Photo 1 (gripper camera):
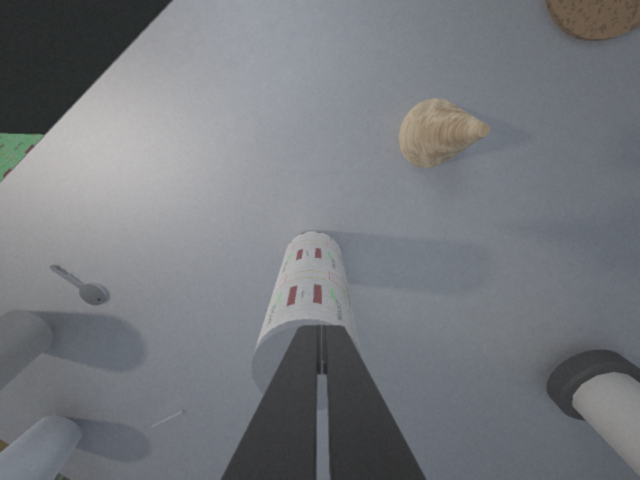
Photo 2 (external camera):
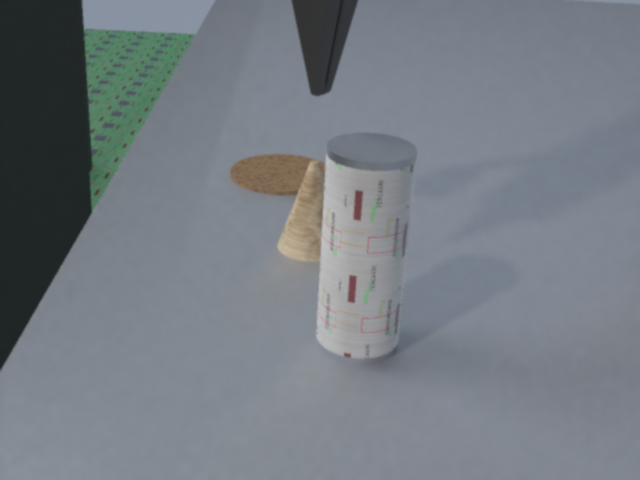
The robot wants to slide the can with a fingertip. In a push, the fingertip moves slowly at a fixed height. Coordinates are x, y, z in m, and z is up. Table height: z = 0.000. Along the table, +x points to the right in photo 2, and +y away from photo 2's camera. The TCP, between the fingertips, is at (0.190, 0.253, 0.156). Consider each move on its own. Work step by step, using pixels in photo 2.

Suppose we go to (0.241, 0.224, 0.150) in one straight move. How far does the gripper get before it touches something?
Path of the gripper's tip: (320, 93) to (407, 121)
Height above the table: 0.156 m to 0.150 m
Nothing is in the way.
Answer: All the way

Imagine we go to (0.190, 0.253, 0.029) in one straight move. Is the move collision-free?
Path of the gripper's tip: (320, 93) to (311, 279)
Height above the table: 0.156 m to 0.029 m
After 0.108 m, a finger hits the can at (335, 136).
Answer: No
